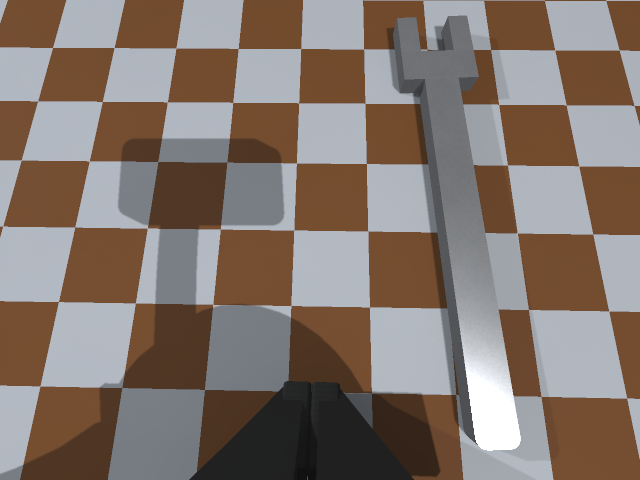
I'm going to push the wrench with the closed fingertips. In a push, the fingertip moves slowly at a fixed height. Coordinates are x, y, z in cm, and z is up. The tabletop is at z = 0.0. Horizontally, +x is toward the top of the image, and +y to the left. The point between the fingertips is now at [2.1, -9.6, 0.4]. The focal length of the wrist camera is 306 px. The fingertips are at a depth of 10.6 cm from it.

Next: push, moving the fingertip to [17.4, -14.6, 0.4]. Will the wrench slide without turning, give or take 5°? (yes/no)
no
